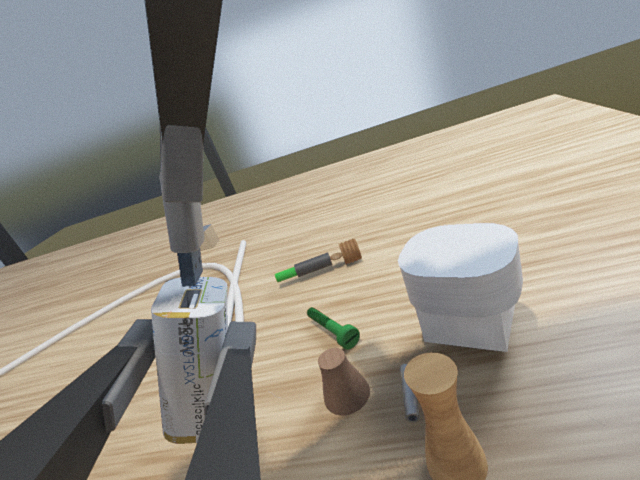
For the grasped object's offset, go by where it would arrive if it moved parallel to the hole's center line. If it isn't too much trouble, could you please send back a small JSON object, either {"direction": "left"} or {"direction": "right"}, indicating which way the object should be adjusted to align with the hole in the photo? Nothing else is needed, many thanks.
{"direction": "left"}

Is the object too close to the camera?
No.

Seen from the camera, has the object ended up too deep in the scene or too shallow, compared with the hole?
Too deep

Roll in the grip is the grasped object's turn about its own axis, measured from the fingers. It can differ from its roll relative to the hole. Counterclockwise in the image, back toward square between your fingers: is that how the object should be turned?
Yes

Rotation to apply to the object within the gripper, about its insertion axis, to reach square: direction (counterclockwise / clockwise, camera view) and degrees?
counterclockwise, 17°

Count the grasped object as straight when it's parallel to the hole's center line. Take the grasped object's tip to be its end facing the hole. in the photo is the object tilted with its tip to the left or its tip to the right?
right
